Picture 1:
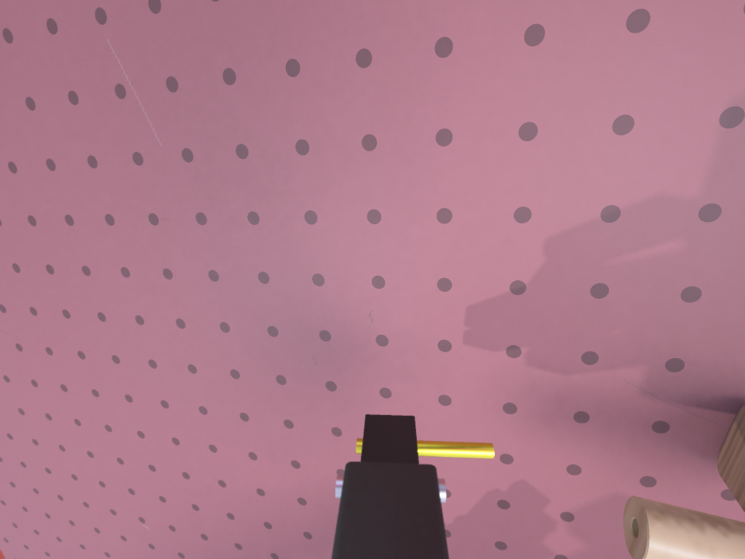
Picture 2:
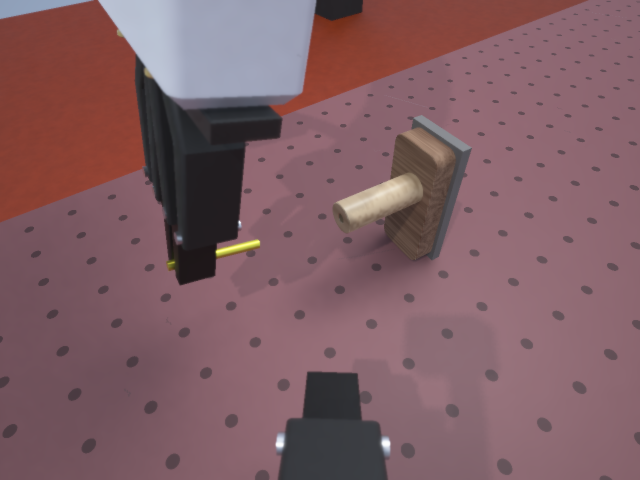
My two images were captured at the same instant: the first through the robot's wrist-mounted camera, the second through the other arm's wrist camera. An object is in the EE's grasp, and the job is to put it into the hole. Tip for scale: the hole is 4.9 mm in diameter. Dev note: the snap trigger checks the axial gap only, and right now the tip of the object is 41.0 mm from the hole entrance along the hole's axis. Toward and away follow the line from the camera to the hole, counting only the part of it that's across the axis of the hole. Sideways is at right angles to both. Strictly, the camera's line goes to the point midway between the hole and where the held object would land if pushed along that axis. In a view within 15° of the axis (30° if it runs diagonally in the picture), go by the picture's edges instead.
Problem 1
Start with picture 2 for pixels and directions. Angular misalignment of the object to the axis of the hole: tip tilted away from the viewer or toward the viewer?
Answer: Away

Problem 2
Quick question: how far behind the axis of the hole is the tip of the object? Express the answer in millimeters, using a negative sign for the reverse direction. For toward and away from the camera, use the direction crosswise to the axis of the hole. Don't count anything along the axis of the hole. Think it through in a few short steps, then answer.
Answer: Picture 2: tip at (258, 243), hole at (340, 218)
Picture 1: tip at (492, 450), hole at (634, 527)
Let g be the gap along the axis, d the offset away from picture 2's camera, and s the offset downward in picture 2
s ≈ -4.4 mm
In picture 2 it looks 42.1 mm out along the axis: 0.92 g + 0.39 d = 42.1
In picture 1 it looks -11.2 mm across the axis (down is positive): -1.0 d + 0.01 s = -11.2
Solving: g = 41.0 mm, d = 11.2 mm
Answer: 11.2

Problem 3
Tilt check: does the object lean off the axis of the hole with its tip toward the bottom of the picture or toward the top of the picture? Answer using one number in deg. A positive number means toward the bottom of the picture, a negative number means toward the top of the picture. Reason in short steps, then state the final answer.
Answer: Tip at (258, 243)
30 mm back along its center line: (197, 258)
If it were straight, that would be at (199, 268)
The difference has a component of 9.4 px toward the top of the picture
At about 2.18 px/mm, that's 9.4 / 2.18 = 4.3 mm
Its tail end leans asin(4.3 / 30) = 8° that way, so its tip points toward the bottom of the picture
Answer: 8

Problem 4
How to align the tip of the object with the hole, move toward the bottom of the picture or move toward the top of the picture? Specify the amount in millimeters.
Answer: Down, 4.4 mm
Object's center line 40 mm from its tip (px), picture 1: (366, 446)
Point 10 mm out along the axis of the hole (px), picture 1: (595, 517)
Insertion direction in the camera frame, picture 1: [0.96, 0.13, -0.25]
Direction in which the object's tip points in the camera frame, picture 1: [1.00, 0.02, -0.03]
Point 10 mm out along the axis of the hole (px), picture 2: (323, 225)
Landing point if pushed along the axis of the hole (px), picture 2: (329, 213)
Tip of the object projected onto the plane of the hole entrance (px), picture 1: (638, 484)
